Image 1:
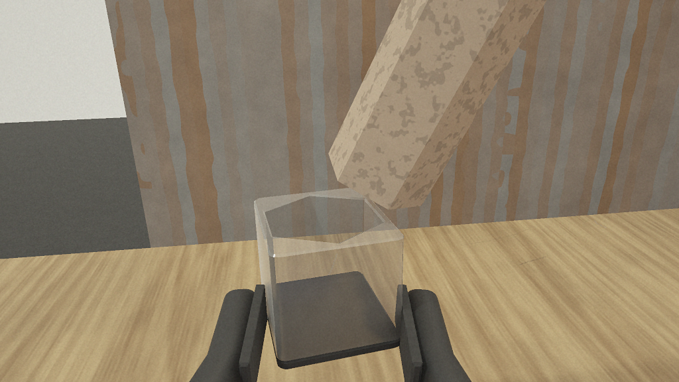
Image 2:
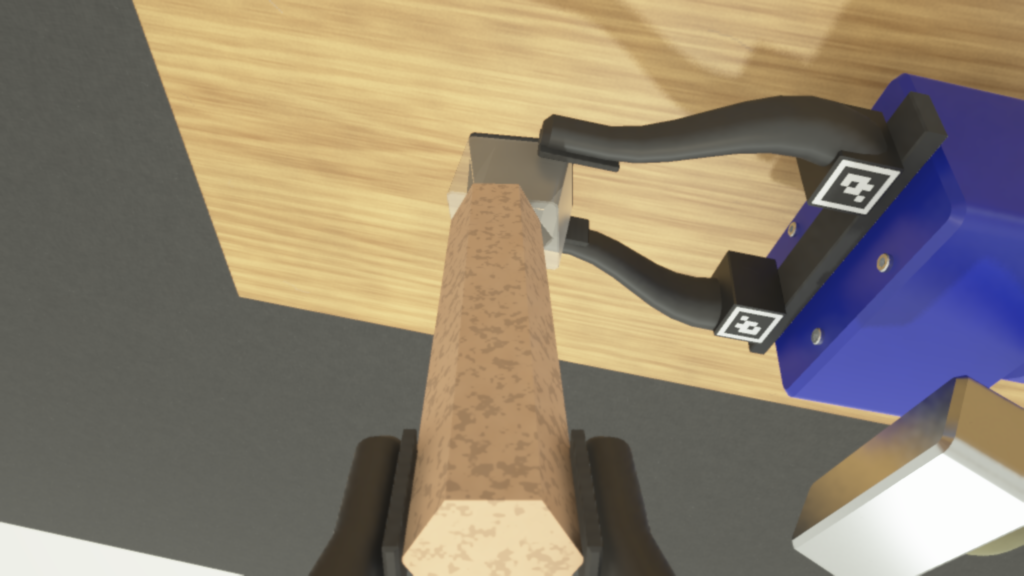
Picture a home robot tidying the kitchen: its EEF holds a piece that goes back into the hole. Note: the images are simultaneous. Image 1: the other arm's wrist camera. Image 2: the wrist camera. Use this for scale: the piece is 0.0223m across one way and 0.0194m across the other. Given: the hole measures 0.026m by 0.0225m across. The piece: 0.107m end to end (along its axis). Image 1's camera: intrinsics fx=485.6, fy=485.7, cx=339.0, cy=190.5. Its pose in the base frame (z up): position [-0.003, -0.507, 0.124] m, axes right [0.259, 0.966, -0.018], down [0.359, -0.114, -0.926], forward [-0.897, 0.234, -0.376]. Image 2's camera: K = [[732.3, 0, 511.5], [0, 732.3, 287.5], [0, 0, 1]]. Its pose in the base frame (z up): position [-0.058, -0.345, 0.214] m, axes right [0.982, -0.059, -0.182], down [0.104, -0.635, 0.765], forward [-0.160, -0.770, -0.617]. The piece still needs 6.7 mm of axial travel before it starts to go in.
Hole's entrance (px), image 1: [322, 215]
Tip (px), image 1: [374, 179]
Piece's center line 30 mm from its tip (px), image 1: [446, 45]
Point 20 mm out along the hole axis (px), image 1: [318, 121]
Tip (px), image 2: [495, 220]
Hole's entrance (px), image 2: [504, 233]
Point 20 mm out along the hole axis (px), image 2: [487, 289]
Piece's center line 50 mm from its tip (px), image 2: [494, 321]
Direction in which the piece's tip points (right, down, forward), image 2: [-0.02, -0.47, 0.88]
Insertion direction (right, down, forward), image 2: [0.21, -0.76, 0.62]
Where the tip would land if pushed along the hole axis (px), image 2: [501, 201]
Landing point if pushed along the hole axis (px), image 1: [374, 209]
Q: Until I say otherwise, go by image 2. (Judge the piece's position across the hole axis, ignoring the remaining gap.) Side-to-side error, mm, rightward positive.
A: -3.1 mm
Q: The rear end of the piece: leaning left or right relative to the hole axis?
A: Right
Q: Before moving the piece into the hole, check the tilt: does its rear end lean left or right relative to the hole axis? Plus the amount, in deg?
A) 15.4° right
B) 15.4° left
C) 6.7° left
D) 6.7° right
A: D
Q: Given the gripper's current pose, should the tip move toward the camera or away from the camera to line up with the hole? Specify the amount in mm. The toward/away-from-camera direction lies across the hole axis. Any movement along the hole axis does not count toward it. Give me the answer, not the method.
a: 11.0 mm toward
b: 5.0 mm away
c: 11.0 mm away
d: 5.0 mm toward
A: c
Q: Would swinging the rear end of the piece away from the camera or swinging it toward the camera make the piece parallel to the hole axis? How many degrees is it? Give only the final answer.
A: Away, 25.7°
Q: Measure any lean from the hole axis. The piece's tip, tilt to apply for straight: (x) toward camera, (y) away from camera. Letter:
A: x
